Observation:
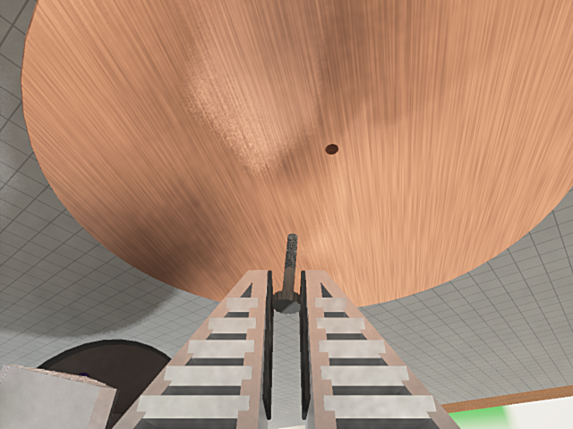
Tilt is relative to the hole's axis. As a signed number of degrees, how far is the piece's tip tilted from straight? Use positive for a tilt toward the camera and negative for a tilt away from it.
-3°
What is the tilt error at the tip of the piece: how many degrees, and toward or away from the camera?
3° away from the camera
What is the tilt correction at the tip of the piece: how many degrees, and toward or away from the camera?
3° toward the camera
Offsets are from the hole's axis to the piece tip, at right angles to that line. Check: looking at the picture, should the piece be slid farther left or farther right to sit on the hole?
Farther right
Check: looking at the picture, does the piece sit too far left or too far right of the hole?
Too far left
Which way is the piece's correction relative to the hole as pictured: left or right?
Right
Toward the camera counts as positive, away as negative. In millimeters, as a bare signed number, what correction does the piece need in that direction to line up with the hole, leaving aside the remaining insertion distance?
22
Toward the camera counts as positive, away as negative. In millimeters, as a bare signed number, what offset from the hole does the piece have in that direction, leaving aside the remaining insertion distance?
-22
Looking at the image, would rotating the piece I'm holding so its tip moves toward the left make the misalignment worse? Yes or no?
No
